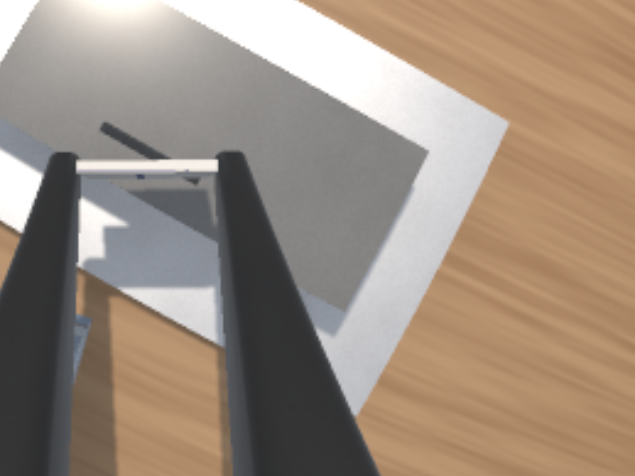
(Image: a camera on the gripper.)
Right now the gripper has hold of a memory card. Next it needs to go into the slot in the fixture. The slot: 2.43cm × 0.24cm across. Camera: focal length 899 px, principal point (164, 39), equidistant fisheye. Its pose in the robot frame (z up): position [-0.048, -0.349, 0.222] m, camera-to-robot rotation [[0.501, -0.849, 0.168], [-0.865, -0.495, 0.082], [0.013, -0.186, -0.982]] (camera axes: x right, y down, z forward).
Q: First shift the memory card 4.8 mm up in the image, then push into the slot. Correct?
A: No. Twist the memory card 30° clockwise, as seen from its top. Then make that move, and guide it straight in.
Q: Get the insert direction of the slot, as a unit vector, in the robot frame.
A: [0.00, 0.00, -1.00]
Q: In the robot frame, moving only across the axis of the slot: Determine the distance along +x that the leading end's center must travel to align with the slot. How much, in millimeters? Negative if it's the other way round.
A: 4.3
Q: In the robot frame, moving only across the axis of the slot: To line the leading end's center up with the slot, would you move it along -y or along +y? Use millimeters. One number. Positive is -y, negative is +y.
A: -2.0
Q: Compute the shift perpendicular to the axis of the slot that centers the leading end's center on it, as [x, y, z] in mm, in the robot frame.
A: [4.3, 2.0, 0.0]
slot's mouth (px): (150, 153)
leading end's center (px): (148, 173)
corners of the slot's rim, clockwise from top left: (104, 120), (202, 176), (196, 186), (98, 130)
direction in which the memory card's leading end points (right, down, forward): [-0.01, 0.19, 0.98]
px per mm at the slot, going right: 4.6
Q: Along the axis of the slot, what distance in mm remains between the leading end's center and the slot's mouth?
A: Hard to tell when looking along the axis: about 3 to 24 mm. A side view would help.
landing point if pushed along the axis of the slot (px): (148, 175)
